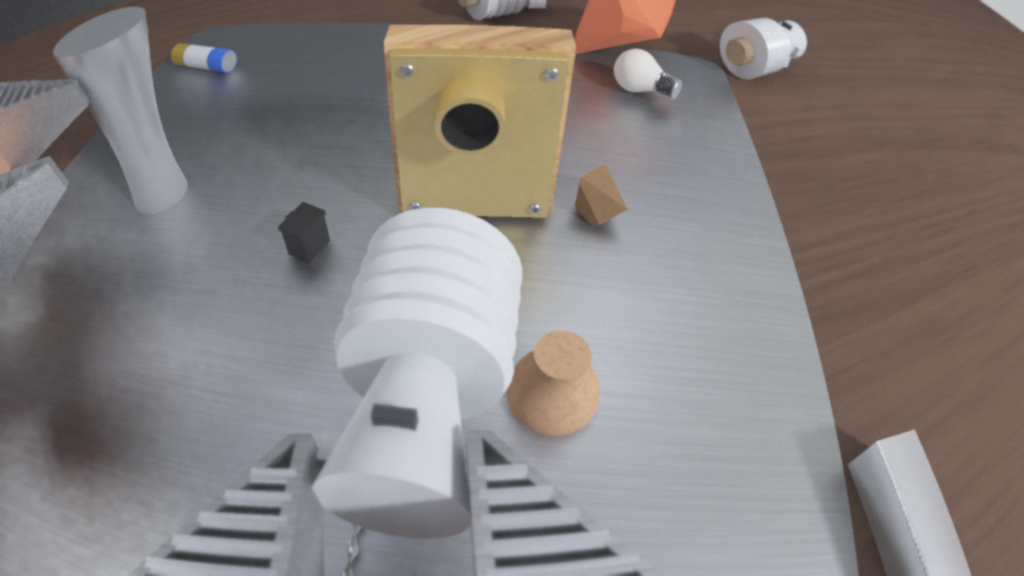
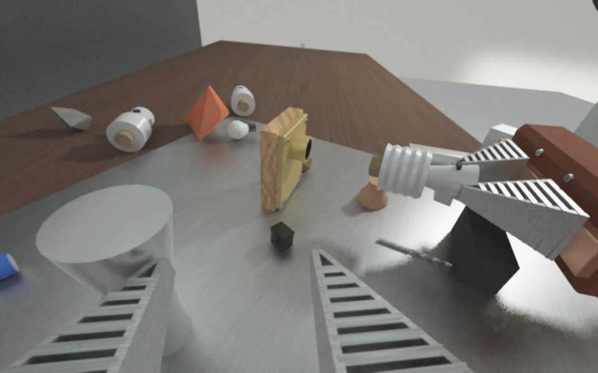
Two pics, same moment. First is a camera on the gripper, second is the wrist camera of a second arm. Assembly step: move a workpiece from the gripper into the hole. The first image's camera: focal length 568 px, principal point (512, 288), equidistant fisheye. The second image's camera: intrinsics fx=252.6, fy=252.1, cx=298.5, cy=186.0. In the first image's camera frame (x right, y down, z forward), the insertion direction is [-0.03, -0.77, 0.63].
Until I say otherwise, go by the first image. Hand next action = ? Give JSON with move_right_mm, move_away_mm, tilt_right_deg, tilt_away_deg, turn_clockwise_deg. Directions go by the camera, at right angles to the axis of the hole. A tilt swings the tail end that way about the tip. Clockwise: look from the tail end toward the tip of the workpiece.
{"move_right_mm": 4.3, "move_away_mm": 1.3, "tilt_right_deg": 7, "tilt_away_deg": 5, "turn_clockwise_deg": 0}
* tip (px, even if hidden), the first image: (449, 245)
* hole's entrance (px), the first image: (470, 127)
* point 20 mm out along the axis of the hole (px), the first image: (468, 165)
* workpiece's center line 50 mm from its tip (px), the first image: (411, 413)
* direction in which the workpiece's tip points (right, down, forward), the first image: [0.08, -0.70, 0.71]
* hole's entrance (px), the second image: (308, 149)
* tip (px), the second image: (371, 164)
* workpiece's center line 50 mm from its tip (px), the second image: (439, 178)
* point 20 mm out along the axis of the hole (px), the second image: (330, 154)
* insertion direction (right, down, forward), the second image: [-0.94, -0.25, 0.22]
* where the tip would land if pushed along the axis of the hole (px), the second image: (307, 150)
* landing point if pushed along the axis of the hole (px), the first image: (457, 123)
